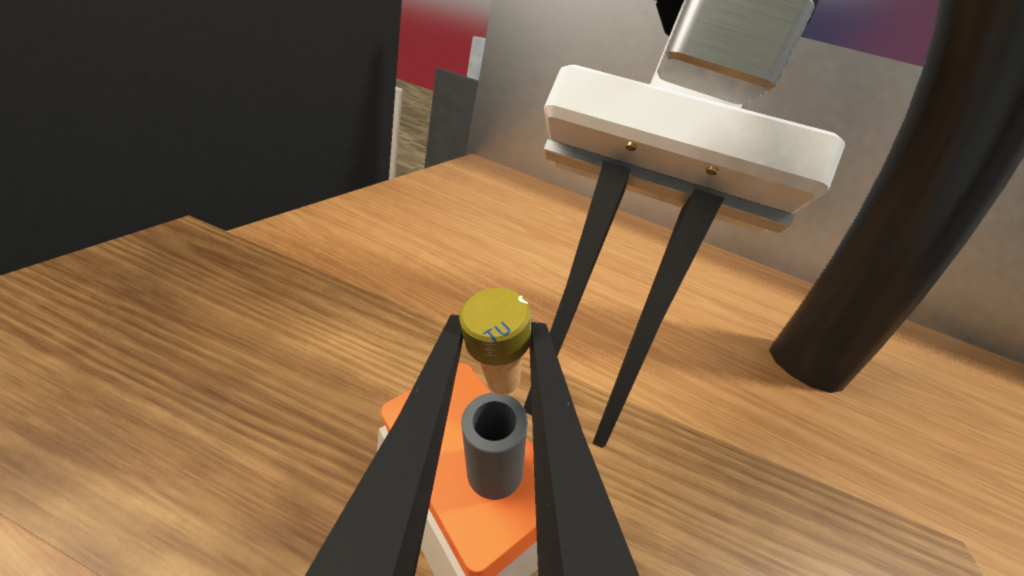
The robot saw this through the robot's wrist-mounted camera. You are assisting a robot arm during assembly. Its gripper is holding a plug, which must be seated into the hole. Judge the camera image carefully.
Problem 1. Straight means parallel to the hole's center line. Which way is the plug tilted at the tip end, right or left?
Right
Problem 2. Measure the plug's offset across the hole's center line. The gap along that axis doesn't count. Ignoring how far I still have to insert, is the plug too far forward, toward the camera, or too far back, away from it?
It's too far back.
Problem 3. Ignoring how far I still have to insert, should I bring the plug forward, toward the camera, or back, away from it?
I should bring it forward.
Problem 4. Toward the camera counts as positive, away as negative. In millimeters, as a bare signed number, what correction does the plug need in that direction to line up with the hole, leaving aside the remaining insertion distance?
9.3
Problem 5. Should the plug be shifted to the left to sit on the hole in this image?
Yes
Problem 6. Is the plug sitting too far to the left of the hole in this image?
No
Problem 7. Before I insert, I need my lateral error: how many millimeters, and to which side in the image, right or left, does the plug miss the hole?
3.3 mm, right
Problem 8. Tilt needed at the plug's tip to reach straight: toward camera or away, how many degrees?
Toward, 3°
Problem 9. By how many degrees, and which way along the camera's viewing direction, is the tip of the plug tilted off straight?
3° away from the camera
